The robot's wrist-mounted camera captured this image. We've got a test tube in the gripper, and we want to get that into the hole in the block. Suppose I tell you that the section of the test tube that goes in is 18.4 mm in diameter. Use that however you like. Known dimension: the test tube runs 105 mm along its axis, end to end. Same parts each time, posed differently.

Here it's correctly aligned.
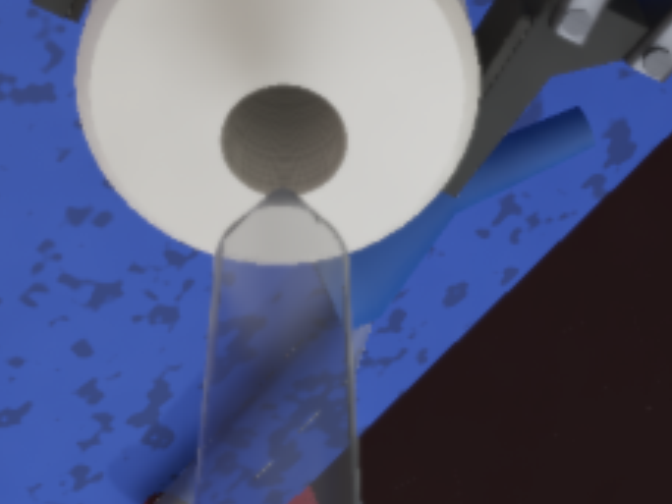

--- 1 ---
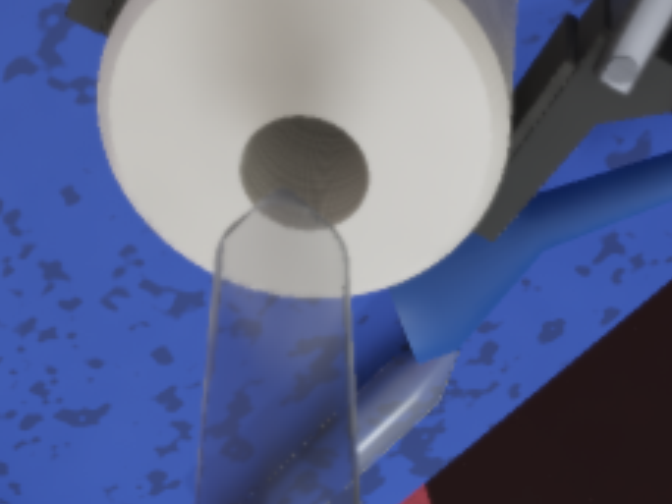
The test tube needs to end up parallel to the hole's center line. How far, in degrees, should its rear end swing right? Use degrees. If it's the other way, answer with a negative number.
-8
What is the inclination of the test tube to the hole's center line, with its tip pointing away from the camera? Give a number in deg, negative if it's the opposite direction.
2
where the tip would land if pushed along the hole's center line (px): (291, 171)
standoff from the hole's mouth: 9 mm

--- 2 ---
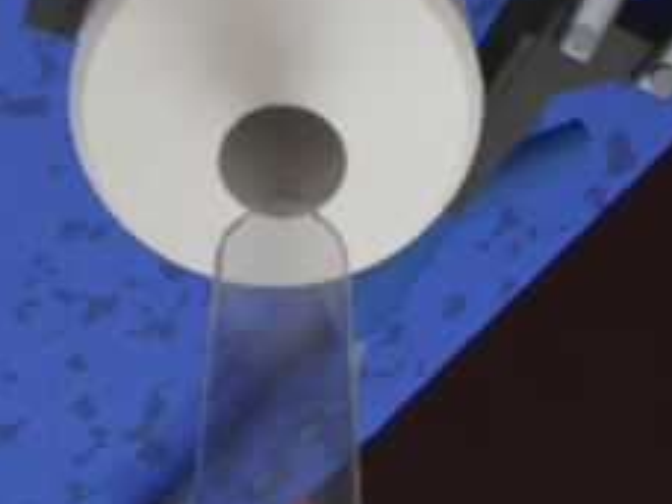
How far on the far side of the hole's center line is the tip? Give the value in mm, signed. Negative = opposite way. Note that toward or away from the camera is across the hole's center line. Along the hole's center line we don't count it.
0
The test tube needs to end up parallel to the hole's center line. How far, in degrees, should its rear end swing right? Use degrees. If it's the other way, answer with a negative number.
0
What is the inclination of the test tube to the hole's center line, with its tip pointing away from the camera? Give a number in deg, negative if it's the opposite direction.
0
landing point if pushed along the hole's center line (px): (283, 164)
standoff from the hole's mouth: 11 mm
